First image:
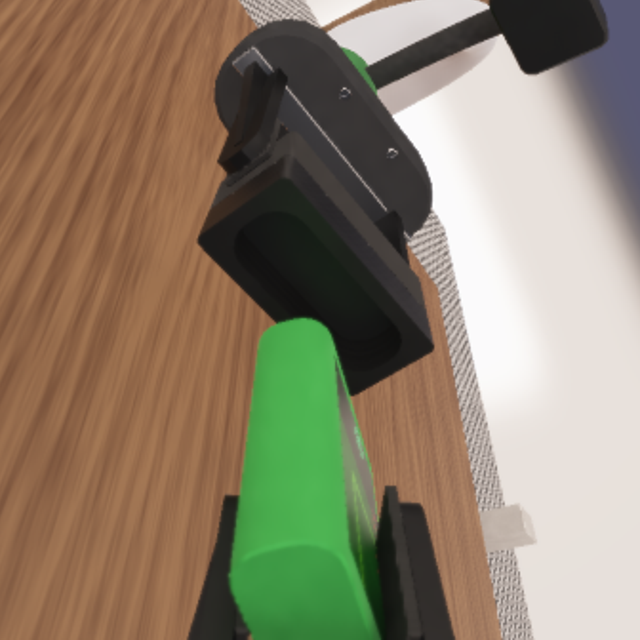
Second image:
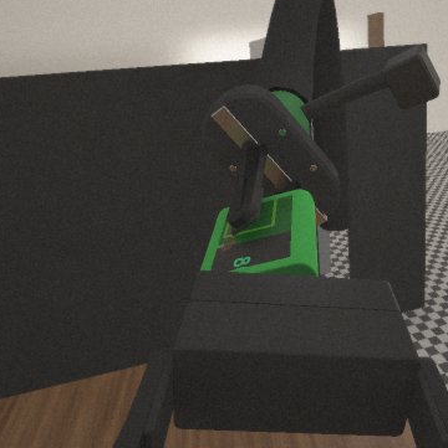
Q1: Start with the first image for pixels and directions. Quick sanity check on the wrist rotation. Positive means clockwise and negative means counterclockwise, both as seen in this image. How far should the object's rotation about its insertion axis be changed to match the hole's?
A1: -23°
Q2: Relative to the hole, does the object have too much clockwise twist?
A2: Yes.
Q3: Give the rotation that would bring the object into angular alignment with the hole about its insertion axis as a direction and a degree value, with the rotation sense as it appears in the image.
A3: anticlockwise 23 deg
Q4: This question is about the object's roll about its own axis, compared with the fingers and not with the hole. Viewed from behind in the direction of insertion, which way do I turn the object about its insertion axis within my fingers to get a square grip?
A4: Clockwise
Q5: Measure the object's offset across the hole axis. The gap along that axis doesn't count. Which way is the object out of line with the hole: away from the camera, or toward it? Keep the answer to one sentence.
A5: It is out of line away from the camera.
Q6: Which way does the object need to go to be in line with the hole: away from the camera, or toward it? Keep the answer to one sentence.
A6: It needs to go toward the camera.
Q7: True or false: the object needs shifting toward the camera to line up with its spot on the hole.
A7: True
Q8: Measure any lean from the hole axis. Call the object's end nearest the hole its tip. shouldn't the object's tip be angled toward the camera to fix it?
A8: yes
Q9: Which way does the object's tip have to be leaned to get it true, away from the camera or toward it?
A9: Toward
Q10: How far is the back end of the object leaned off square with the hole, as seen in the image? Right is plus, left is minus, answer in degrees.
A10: 3°
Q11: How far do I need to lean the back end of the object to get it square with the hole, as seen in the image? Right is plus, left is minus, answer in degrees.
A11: -3°
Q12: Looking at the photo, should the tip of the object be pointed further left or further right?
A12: It should be pointed further right.
